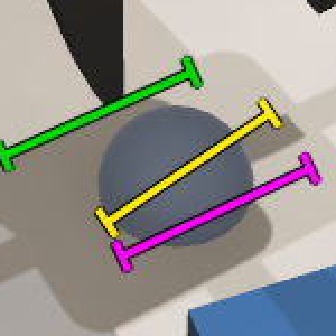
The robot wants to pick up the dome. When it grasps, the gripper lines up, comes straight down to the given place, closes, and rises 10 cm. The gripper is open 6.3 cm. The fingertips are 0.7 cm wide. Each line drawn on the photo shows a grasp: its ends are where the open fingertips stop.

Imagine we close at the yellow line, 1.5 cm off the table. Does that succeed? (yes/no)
no
